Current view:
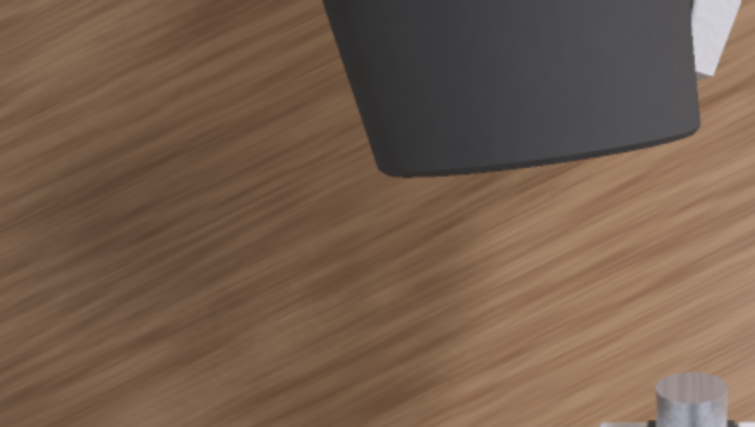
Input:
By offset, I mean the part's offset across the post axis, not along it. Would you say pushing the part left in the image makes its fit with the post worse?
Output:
Yes
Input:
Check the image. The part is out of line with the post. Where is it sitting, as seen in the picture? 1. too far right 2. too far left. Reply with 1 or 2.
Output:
2
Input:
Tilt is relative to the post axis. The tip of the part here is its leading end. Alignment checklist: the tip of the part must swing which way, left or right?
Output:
left
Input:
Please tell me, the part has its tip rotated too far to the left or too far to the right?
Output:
Too far to the right.
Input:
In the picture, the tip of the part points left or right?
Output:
right
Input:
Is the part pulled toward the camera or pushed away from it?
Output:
pushed
